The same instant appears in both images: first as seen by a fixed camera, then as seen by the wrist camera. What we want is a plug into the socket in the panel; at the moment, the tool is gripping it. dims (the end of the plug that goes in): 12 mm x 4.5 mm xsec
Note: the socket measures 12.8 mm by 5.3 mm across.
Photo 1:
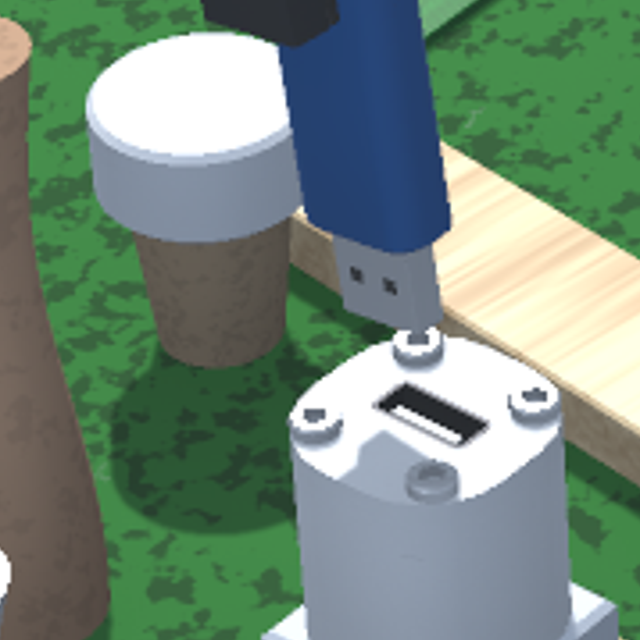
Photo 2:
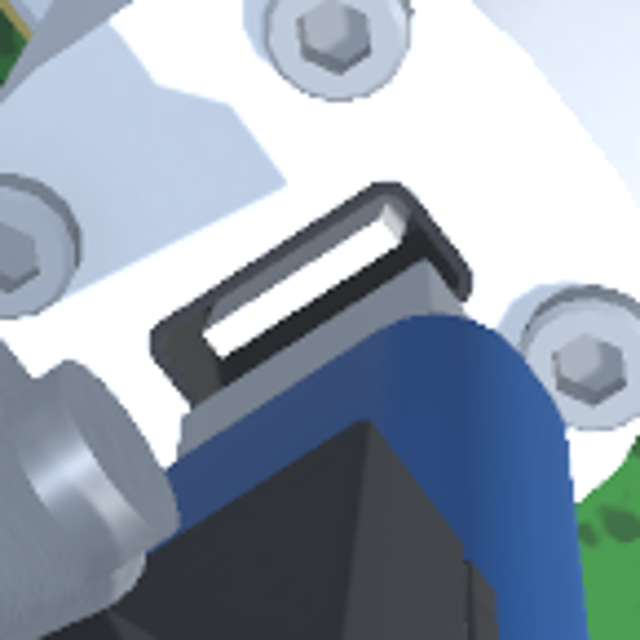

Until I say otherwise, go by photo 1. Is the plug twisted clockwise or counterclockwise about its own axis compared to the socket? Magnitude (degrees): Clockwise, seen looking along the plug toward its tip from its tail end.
2° clockwise
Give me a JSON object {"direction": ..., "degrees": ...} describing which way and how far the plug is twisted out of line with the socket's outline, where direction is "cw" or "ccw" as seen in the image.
{"direction": "cw", "degrees": 2}
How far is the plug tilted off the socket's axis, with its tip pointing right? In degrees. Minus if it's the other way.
5
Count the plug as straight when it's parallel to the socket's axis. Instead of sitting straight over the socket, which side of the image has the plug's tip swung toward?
Right
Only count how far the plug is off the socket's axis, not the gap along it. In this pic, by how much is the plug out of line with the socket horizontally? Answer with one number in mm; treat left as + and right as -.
+3.5 mm
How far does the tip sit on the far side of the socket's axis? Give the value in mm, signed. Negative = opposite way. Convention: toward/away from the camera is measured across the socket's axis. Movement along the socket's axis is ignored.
2.4
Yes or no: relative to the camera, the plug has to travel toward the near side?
Yes
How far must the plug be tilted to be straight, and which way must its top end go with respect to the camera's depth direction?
8 degrees, top end toward the camera
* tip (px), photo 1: (394, 315)
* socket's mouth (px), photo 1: (431, 415)
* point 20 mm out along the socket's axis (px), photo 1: (422, 275)
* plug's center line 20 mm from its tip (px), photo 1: (369, 161)
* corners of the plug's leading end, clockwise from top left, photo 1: (343, 310), (370, 293), (445, 320), (418, 337)
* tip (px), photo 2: (333, 380)
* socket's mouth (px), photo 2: (309, 313)
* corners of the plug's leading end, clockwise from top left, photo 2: (176, 417), (426, 255), (490, 343), (241, 503)
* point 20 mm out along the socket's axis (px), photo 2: (229, 526)
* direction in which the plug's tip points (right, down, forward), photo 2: [0.03, -0.34, 0.94]
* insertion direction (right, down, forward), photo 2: [0.17, -0.39, 0.91]
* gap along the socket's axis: 12.9 mm
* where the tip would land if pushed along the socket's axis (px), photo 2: (378, 250)
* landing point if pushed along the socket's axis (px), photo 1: (400, 404)
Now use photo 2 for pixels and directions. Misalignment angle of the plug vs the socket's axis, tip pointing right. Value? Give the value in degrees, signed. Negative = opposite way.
-7
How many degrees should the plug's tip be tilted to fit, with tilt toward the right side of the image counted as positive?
7°
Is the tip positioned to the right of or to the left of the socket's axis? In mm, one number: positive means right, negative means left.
1.8
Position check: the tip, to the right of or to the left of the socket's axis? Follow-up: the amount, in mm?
1.8 mm right
